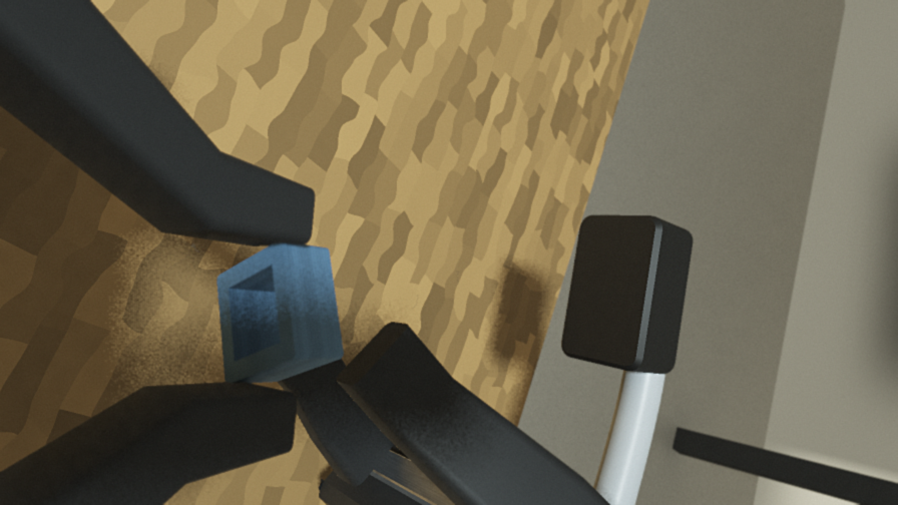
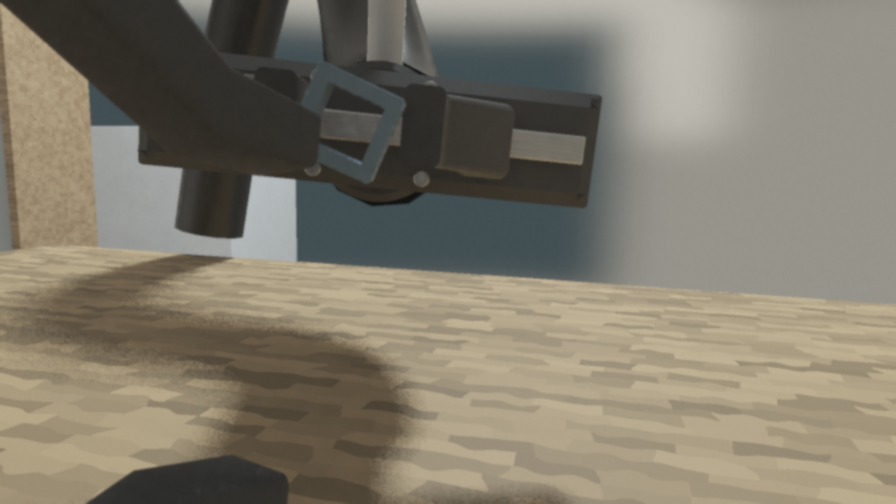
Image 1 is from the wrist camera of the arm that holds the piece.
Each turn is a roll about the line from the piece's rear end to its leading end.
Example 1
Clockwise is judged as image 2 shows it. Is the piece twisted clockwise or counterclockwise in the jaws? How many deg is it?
19 degrees clockwise

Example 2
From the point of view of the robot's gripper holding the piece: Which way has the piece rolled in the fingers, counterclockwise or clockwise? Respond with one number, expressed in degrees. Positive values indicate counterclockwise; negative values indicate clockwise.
19

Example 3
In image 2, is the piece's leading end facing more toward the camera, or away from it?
Toward

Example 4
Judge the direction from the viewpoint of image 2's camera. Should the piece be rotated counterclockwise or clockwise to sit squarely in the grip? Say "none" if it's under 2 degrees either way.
Counterclockwise
